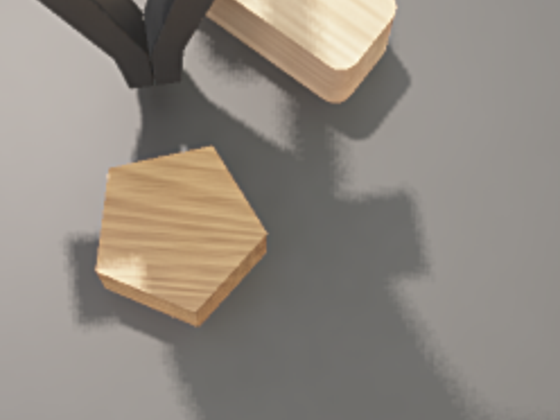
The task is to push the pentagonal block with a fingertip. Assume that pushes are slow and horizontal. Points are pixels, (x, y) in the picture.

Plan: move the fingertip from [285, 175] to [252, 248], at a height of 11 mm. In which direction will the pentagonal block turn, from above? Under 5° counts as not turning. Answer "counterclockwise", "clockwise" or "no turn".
clockwise
